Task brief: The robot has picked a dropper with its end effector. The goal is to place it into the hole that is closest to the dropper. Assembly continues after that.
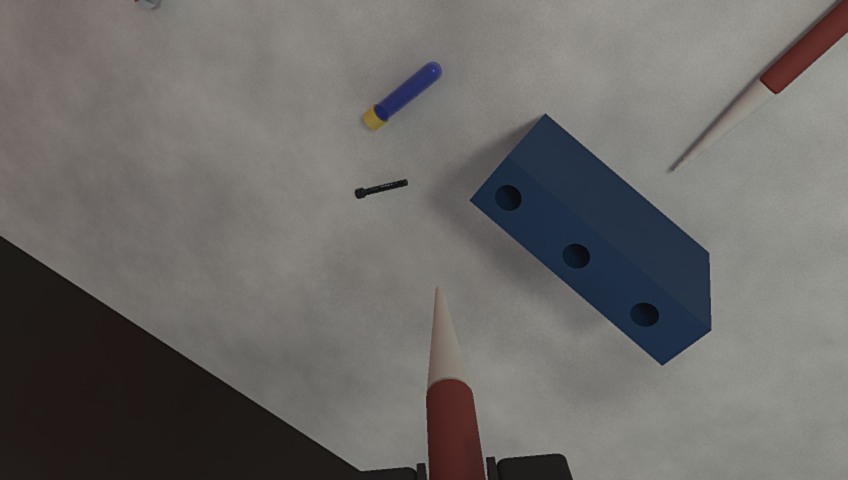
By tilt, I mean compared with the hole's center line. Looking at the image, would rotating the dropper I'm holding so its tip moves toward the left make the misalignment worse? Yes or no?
Yes
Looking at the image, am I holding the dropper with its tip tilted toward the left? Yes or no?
Yes
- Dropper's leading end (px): x=439, y=289
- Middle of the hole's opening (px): x=508, y=198
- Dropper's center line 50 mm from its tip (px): x=449, y=392
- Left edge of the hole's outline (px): x=494, y=196
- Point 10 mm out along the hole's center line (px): x=501, y=206
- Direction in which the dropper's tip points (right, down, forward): [-0.02, -0.40, 0.92]
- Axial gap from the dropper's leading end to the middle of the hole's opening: 0.0817 m
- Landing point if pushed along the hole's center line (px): x=509, y=195
